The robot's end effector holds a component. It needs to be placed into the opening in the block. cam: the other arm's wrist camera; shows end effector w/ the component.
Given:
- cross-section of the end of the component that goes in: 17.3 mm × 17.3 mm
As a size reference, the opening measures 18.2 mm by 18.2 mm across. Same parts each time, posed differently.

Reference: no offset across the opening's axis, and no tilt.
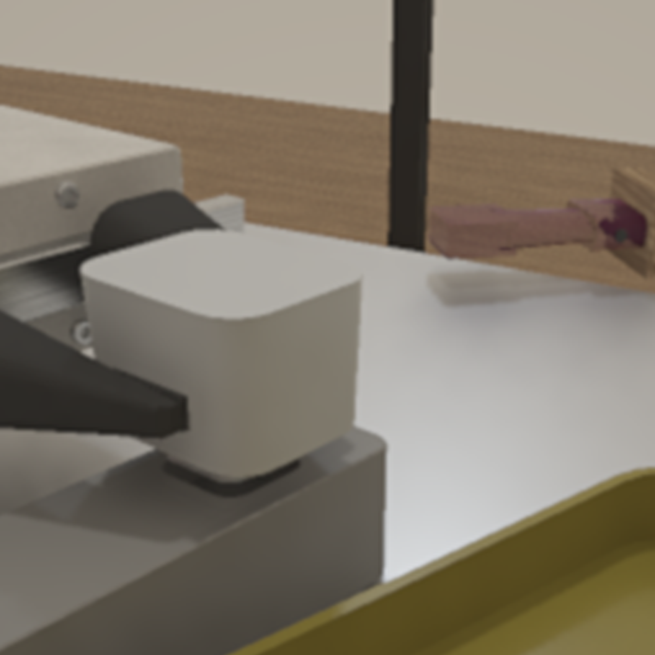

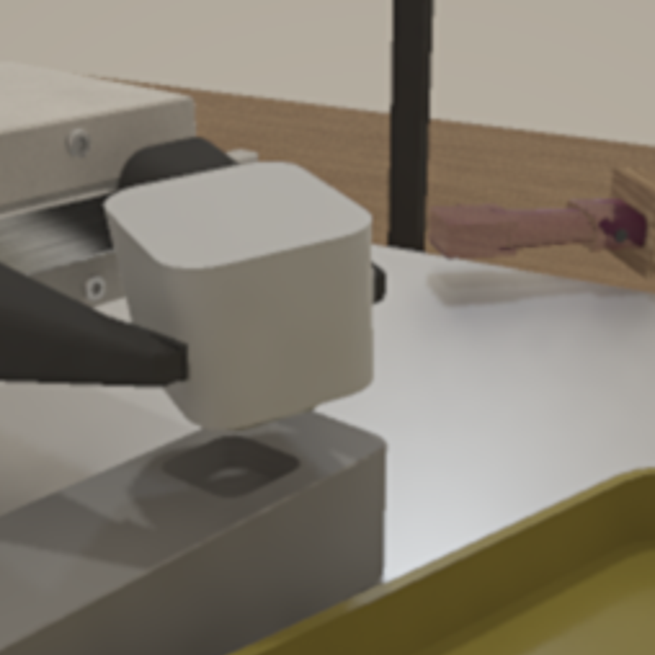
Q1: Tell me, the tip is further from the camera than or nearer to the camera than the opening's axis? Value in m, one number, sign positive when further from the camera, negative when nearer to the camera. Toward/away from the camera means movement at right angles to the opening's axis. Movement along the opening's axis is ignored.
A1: -0.0019

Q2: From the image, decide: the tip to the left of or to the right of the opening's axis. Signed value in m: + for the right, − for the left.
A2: 0.0046
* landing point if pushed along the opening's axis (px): [260, 469]
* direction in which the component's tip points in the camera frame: [0.05, 0.82, 0.56]
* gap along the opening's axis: 0.0124 m

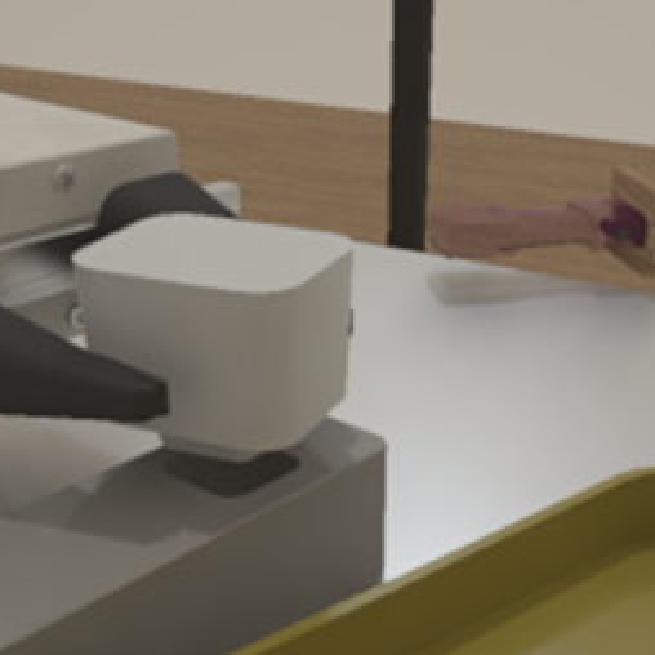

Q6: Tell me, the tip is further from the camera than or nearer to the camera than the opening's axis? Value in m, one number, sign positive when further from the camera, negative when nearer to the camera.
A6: 0.0023

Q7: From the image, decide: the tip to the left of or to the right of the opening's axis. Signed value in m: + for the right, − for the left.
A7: -0.0007
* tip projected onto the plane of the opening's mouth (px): [226, 458]
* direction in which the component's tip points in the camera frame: [-0.02, 0.87, 0.49]
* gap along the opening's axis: 0.0045 m

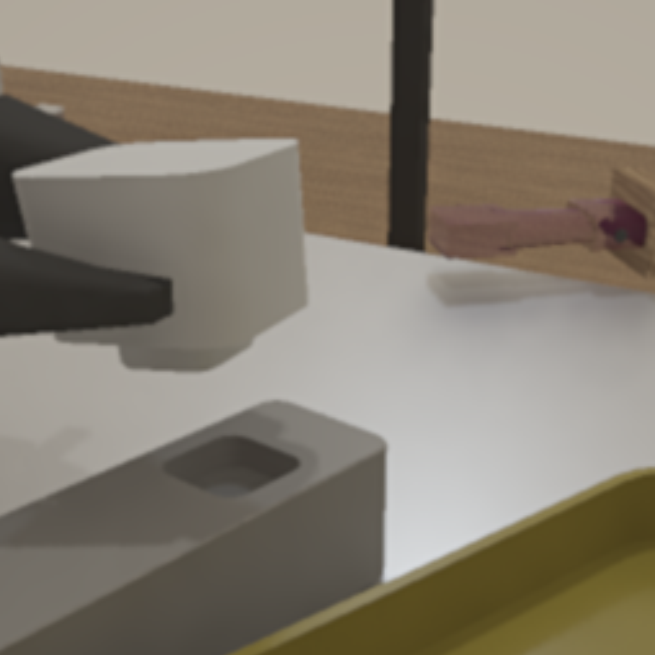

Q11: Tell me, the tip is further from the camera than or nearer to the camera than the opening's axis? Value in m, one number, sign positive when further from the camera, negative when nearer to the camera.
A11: 0.0053

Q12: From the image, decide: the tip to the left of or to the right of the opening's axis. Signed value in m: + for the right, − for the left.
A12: -0.0058
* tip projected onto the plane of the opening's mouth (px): [195, 452]
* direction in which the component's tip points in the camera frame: [0.08, 0.91, 0.42]
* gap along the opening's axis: 0.0172 m

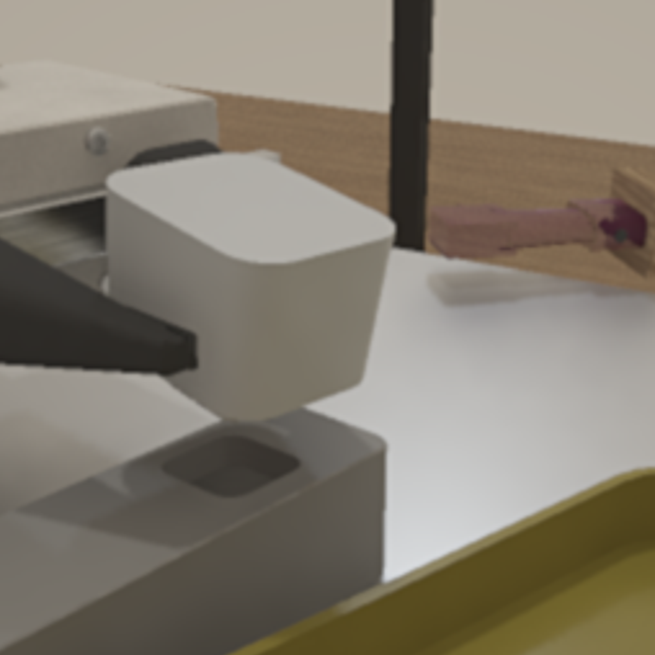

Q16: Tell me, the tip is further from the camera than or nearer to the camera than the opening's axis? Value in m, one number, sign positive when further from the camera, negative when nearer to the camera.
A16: 0.0014

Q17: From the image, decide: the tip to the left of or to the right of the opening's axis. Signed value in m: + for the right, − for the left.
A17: 0.0010
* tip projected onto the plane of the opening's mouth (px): [237, 460]
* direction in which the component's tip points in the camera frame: [-0.15, 0.81, 0.56]
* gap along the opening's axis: 0.0128 m

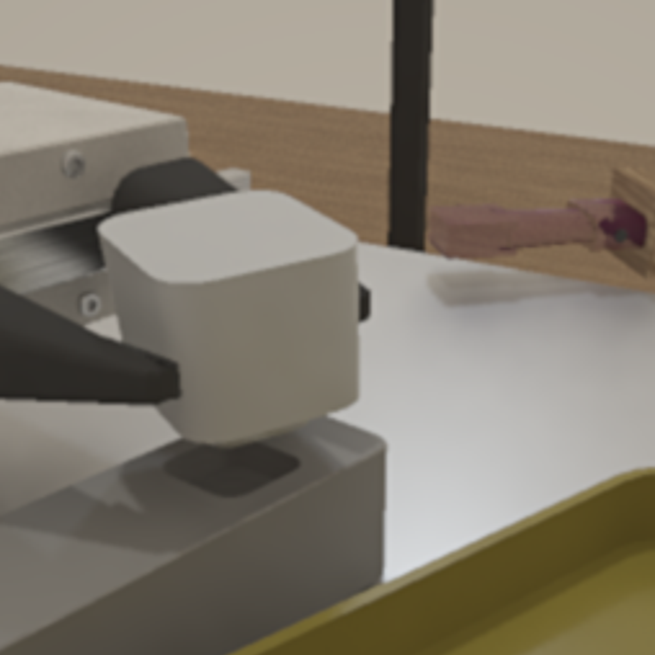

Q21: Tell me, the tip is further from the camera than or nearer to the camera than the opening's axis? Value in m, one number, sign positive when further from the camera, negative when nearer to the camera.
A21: 0.0012

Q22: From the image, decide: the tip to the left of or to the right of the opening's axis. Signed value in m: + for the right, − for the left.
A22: 0.0027
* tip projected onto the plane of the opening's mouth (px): [247, 460]
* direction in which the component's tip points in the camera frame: [0.04, 0.85, 0.52]
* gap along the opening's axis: 0.0077 m

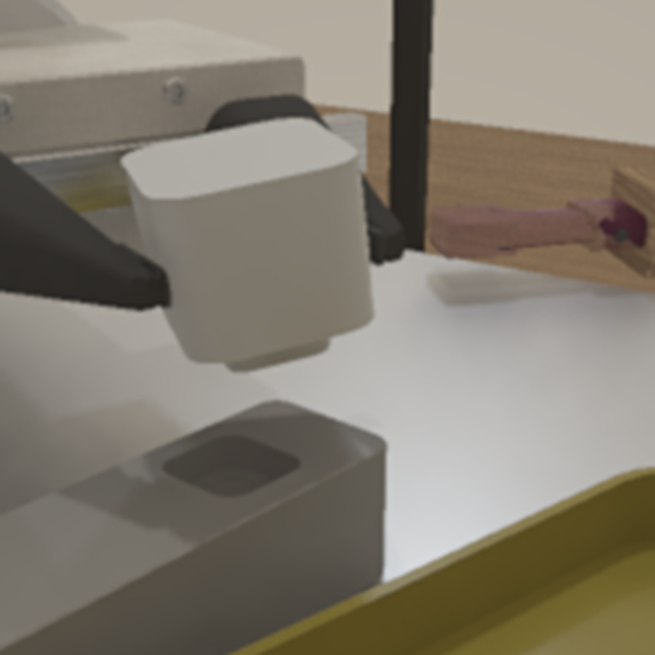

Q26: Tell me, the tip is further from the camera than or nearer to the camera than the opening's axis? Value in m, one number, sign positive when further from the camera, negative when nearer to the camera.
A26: 0.0063

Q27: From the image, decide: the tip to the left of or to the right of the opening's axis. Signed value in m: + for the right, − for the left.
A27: 0.0071
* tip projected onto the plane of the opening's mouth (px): [274, 446]
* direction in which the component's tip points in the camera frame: [0.13, 0.85, 0.50]
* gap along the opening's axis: 0.0178 m

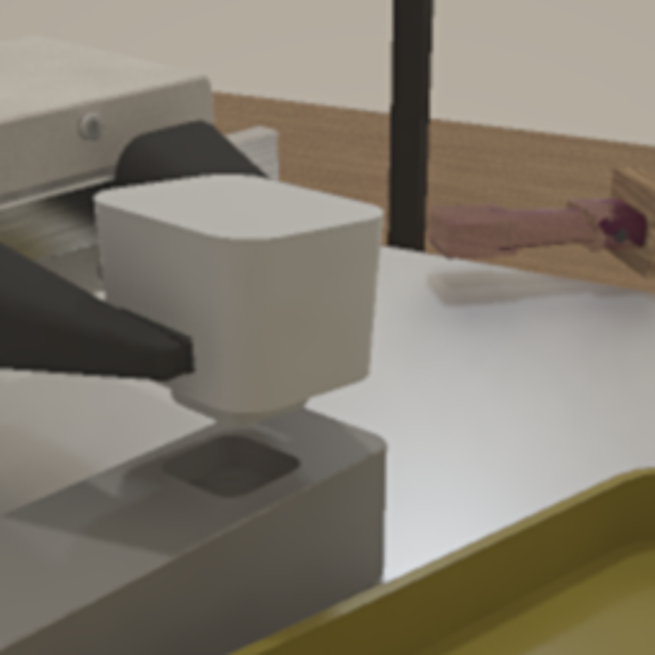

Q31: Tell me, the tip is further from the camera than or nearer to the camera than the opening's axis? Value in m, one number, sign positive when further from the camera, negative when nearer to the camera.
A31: -0.0025

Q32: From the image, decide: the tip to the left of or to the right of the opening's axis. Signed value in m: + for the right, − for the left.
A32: 0.0019
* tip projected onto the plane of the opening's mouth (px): [243, 471]
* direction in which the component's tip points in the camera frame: [-0.04, 0.89, 0.45]
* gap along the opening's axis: 0.0123 m
